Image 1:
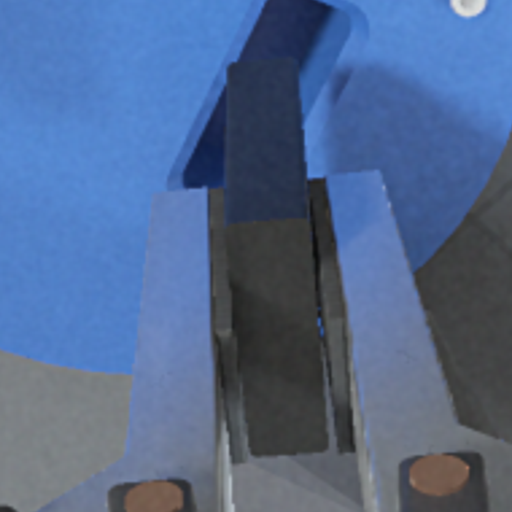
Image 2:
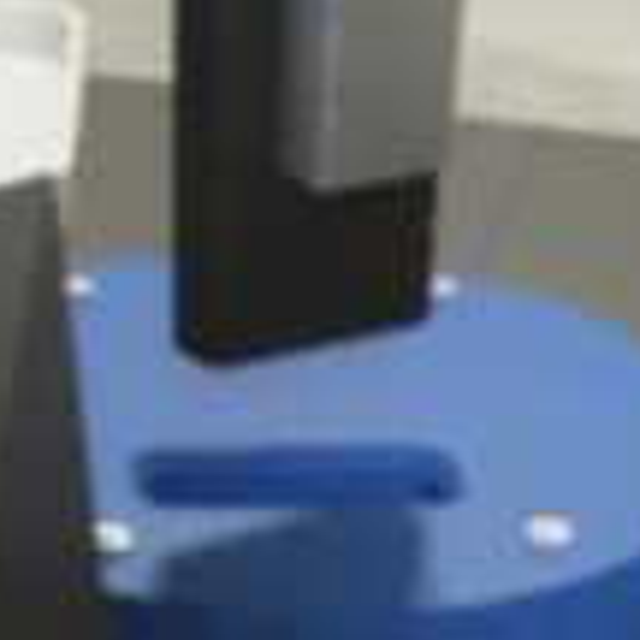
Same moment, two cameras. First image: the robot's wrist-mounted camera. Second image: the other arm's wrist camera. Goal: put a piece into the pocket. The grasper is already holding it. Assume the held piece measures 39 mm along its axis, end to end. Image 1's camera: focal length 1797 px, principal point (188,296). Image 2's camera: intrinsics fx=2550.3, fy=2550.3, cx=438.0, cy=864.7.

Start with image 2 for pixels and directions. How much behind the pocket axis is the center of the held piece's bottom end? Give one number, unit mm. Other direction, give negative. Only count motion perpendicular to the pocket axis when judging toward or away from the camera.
0

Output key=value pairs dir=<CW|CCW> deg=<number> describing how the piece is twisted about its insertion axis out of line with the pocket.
dir=CCW deg=30

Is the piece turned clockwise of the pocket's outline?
No.

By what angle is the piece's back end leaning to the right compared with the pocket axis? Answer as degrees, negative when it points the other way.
0

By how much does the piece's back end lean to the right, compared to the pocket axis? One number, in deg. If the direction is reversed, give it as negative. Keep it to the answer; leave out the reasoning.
0

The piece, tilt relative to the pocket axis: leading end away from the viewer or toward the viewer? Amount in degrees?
Toward, 2°
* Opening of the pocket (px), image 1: (265,111)
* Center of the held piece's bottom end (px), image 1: (271,167)
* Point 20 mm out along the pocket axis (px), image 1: (273,186)
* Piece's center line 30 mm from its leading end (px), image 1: (276,297)
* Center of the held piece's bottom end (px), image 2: (303,335)
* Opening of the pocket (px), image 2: (297,476)
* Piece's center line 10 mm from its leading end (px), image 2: (306,236)
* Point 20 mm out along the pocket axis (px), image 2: (304,290)
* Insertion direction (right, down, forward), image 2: [-0.07, 0.83, 0.55]
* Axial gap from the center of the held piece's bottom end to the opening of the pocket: 15 mm
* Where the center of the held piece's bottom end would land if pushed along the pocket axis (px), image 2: (297,476)
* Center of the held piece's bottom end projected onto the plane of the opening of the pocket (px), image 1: (265,111)
